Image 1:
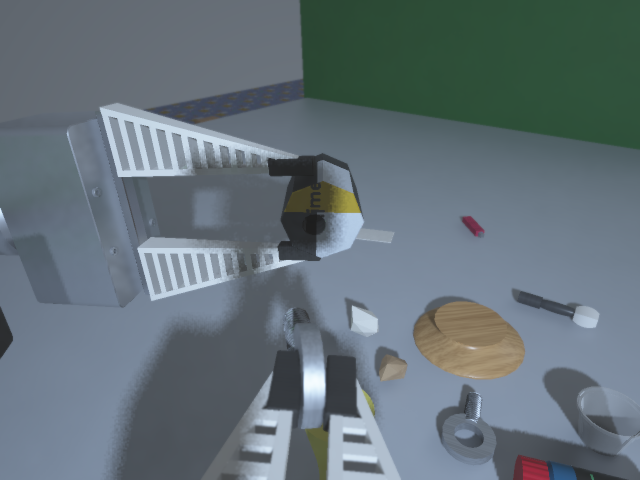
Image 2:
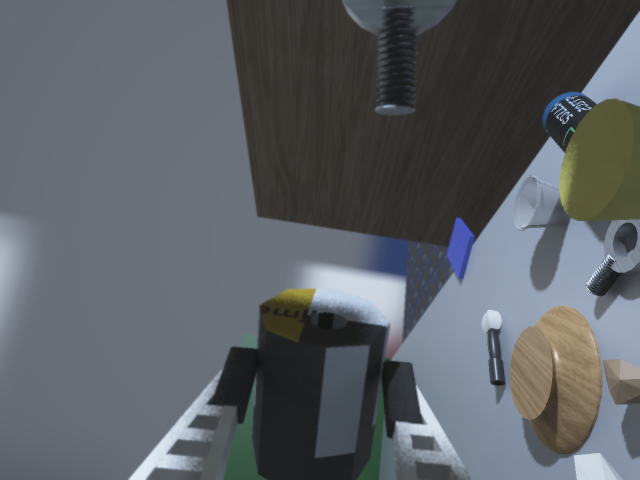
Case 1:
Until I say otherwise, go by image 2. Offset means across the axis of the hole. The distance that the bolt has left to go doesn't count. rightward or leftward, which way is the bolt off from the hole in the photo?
rightward
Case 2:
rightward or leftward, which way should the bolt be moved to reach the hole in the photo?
leftward
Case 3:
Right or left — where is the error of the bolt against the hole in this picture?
Right
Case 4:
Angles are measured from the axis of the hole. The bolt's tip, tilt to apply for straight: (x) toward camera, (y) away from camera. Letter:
y
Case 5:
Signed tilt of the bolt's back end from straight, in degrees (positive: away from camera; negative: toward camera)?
+9.1°
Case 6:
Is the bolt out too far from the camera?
No
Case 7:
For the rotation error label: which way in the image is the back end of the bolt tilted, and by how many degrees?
Left, 4.8°
